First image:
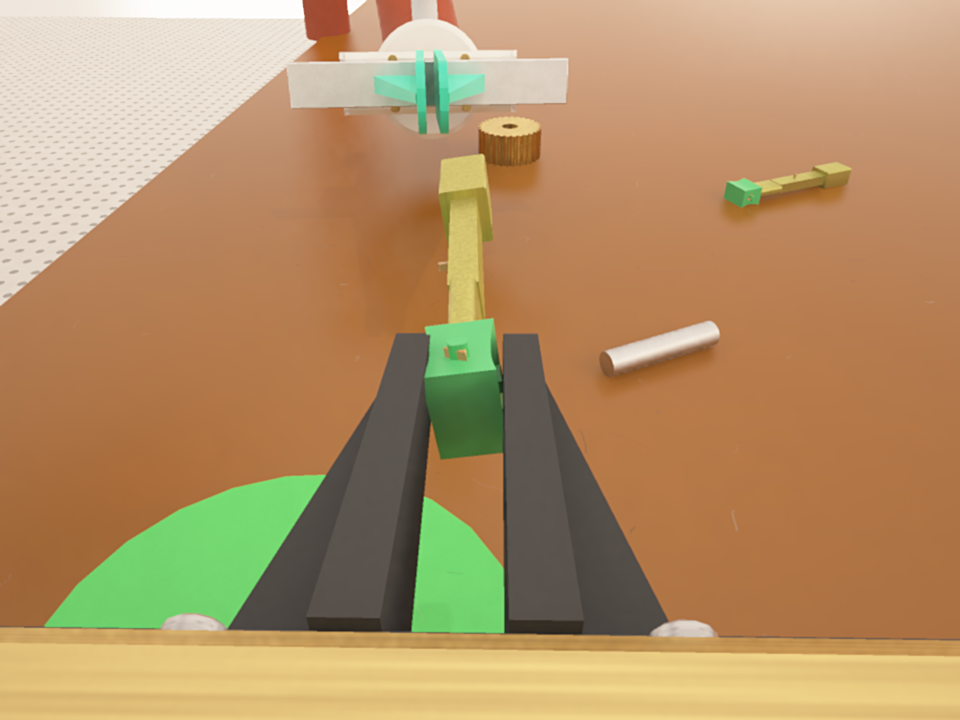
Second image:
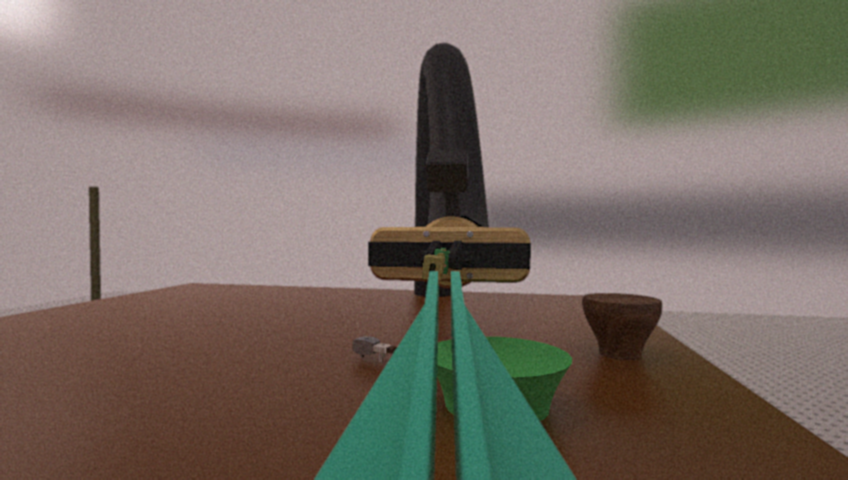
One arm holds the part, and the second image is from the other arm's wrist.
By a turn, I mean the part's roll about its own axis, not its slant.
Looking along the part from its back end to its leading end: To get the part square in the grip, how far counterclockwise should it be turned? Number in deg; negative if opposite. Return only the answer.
-7.5
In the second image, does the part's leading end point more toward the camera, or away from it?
toward
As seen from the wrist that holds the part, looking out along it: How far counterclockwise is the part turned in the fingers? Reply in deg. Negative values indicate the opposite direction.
+7.5
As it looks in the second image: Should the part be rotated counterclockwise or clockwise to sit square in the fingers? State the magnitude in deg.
counterclockwise, 7.5°
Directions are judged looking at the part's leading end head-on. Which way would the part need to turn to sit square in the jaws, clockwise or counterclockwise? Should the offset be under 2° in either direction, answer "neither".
counterclockwise
